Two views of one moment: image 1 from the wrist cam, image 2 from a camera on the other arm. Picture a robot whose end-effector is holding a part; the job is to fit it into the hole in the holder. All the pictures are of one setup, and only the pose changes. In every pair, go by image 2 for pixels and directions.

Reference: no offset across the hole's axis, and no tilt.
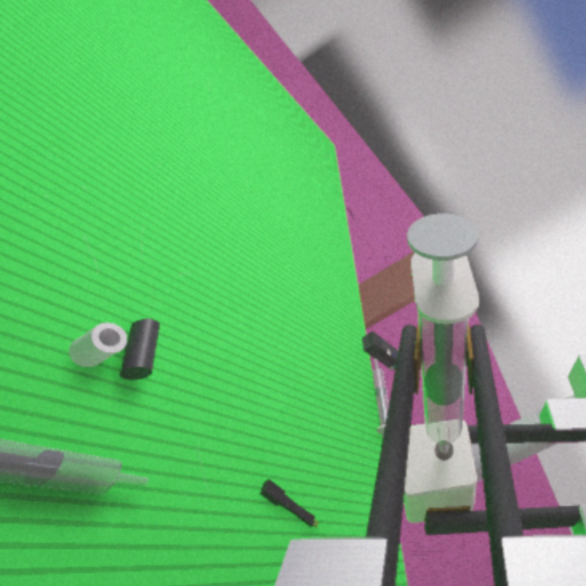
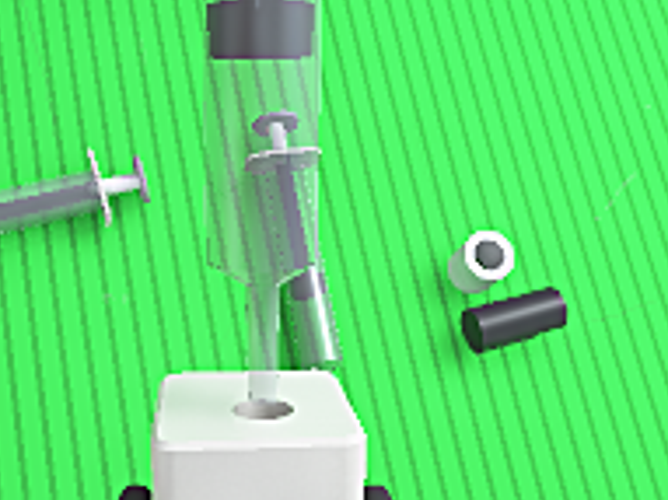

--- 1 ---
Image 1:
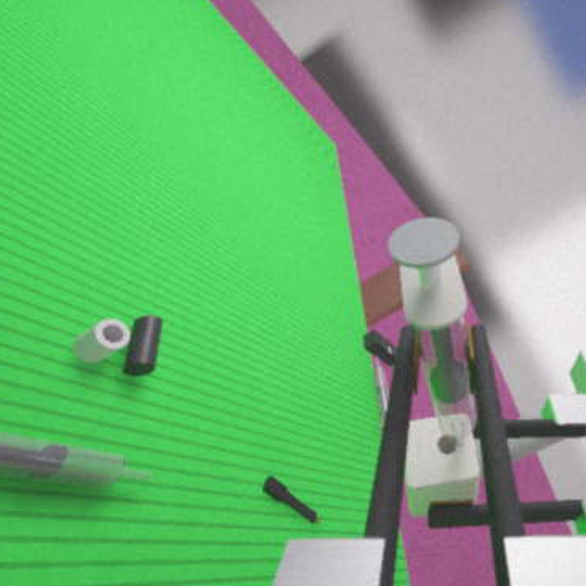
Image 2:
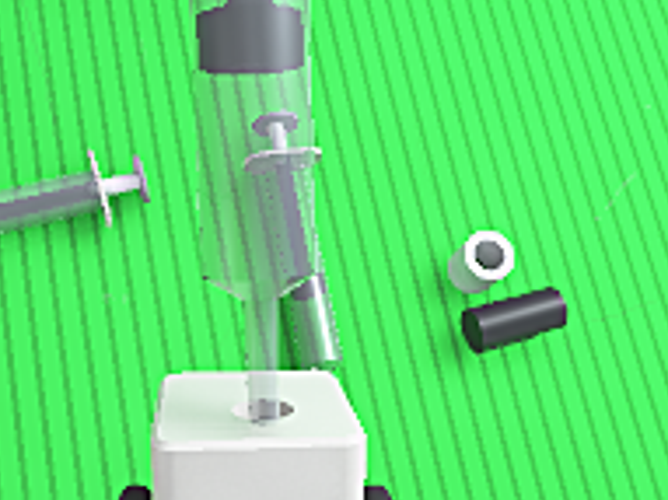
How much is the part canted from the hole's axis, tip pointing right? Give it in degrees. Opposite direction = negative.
2
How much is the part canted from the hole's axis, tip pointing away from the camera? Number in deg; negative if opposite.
-6
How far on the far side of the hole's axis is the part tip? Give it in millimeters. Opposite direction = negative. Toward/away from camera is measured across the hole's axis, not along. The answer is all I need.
-5.7
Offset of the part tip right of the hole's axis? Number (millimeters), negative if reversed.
0.2
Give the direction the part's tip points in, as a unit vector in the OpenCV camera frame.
[0.04, 0.99, 0.12]

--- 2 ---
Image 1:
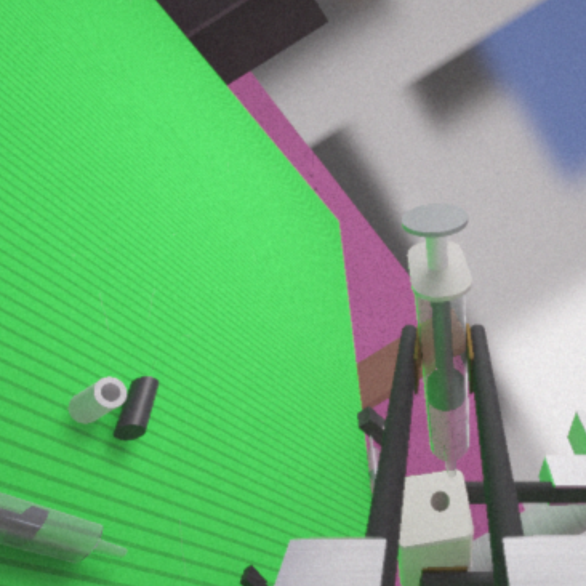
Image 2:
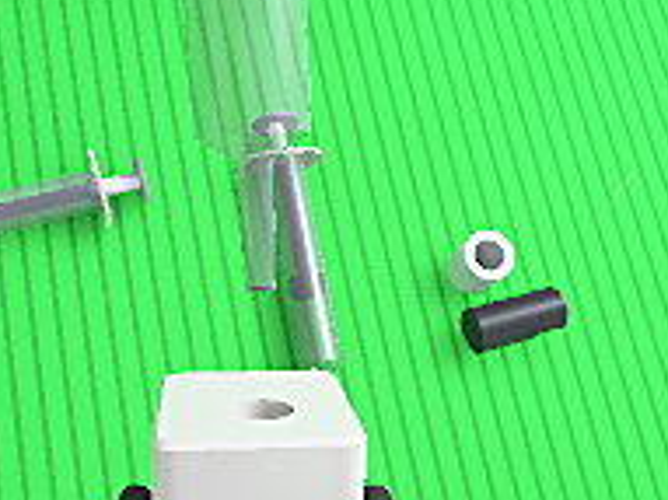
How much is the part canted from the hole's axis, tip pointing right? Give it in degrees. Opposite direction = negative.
3
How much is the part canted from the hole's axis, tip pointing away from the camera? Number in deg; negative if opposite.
-3
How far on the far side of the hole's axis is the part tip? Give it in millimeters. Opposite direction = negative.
-4.7
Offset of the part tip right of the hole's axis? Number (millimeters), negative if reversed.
-0.2
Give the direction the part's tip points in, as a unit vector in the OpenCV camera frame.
[0.06, 0.98, 0.18]

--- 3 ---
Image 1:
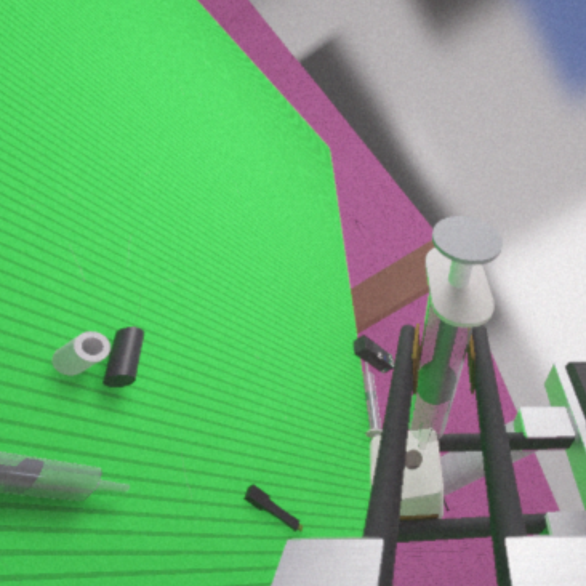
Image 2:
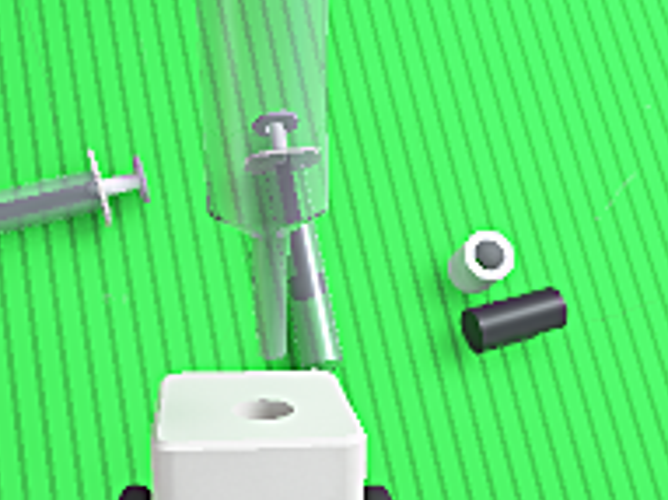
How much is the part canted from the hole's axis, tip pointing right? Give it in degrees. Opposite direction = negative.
1
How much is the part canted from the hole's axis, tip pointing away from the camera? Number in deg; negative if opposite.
8
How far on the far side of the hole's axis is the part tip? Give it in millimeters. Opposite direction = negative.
-4.4
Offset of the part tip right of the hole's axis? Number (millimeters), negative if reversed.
1.2
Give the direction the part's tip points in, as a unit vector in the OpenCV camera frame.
[0.03, 0.94, 0.35]

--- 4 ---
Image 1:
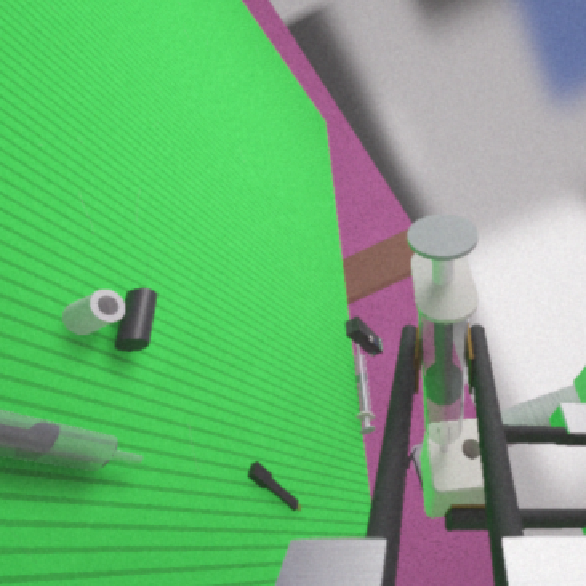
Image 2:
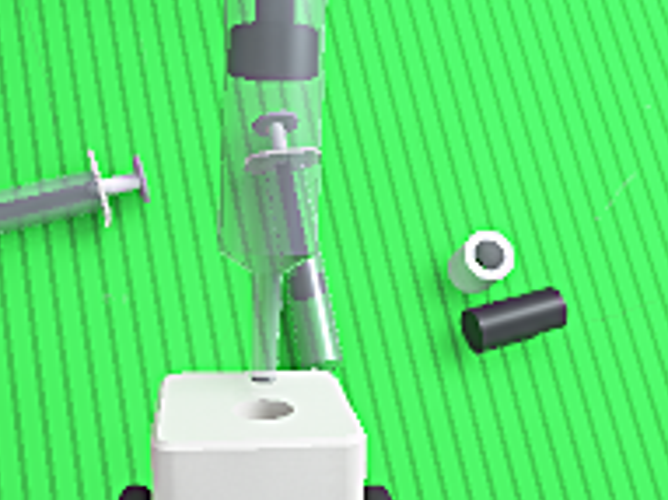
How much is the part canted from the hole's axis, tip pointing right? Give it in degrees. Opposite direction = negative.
-2
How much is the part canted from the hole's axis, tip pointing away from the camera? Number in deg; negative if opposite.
-7
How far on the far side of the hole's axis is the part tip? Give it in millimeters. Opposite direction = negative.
11.8
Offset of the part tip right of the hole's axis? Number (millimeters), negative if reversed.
0.1
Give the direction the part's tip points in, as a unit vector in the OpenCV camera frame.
[-0.03, 0.99, 0.10]
